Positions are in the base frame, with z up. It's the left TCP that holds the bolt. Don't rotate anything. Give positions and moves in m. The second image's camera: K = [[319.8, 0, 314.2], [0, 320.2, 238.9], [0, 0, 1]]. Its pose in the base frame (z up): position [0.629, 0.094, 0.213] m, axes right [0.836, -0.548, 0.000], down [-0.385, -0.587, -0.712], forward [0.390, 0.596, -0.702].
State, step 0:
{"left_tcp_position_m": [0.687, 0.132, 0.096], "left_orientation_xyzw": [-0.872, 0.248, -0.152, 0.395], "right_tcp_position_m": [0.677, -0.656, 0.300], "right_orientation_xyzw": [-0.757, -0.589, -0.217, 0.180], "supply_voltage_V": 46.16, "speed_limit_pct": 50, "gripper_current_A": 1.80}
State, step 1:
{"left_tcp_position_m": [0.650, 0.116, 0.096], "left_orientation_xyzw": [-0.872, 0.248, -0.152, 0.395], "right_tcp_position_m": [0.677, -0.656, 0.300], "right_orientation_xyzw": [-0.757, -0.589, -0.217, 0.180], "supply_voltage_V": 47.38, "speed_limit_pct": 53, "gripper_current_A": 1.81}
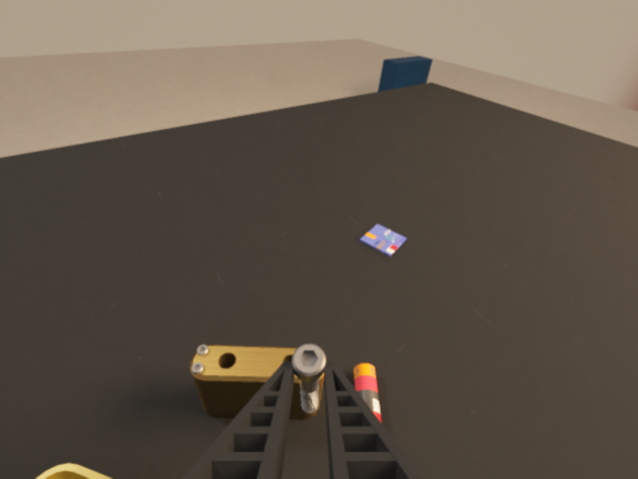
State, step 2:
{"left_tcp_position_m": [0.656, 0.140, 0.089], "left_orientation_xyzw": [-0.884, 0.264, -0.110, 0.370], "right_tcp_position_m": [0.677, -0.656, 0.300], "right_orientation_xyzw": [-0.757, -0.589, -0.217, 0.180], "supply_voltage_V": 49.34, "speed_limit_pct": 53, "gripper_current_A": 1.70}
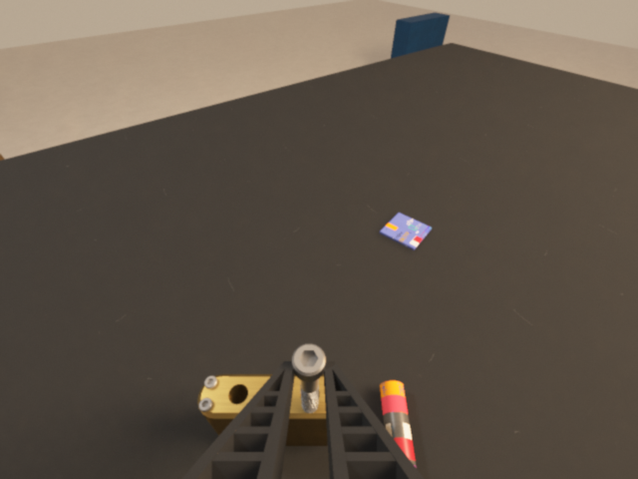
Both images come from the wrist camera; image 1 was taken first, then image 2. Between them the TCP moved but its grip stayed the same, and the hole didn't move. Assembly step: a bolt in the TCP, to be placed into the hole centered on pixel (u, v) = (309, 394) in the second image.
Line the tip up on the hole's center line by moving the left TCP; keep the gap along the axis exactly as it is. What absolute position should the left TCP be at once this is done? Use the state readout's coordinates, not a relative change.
[0.659, 0.144, 0.089]
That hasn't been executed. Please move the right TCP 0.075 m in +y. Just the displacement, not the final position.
[0.000, 0.075, 0.000]
